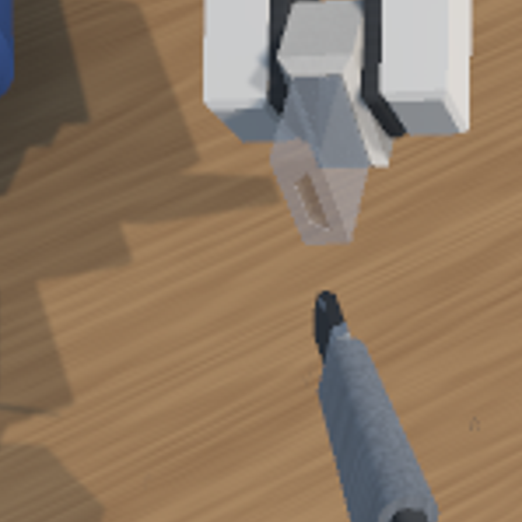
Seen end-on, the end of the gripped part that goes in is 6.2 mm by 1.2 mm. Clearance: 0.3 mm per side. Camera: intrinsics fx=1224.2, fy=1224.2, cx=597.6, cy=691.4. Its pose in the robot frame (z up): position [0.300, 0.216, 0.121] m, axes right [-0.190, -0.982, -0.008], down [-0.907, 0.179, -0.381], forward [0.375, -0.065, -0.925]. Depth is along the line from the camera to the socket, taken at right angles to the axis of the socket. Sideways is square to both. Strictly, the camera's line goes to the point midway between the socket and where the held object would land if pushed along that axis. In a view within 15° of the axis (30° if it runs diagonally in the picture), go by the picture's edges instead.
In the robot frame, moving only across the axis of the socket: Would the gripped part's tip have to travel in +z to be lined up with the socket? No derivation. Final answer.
yes

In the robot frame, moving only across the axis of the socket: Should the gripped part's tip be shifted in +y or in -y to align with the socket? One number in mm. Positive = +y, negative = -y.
1

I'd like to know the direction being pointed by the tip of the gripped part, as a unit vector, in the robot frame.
[0.97, 0.15, -0.20]

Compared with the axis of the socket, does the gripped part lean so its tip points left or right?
left

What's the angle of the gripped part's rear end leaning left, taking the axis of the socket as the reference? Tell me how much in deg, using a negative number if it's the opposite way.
-19.1

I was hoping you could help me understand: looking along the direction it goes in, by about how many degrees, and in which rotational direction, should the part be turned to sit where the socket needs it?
29.4° counterclockwise

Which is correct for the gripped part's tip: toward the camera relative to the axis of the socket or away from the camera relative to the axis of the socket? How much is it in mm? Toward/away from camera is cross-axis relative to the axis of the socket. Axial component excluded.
away, 5 mm

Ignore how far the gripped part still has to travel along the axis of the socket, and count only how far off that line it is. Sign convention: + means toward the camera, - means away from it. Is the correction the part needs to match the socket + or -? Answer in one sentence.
The correction is +.

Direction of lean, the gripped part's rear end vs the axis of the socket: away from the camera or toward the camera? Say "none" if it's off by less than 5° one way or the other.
toward

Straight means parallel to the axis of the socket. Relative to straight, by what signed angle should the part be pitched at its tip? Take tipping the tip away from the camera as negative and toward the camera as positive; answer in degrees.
+17.0°

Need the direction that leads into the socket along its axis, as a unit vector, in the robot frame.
[0.96, -0.27, -0.08]

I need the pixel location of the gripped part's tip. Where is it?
x=318, y=303

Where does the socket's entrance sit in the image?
x=311, y=203

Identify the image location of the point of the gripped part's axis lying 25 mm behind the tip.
x=373, y=463

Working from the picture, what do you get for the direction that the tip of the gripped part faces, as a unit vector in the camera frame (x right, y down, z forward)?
[-0.33, -0.77, 0.54]

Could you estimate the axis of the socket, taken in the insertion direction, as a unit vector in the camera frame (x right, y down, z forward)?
[0.08, -0.89, 0.45]

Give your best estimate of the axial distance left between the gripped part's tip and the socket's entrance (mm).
9 mm

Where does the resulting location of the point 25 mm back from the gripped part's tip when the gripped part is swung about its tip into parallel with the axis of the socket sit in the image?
x=270, y=498

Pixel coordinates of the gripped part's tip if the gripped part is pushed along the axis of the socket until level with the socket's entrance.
x=333, y=244

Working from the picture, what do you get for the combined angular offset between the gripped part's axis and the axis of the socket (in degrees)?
25.4°
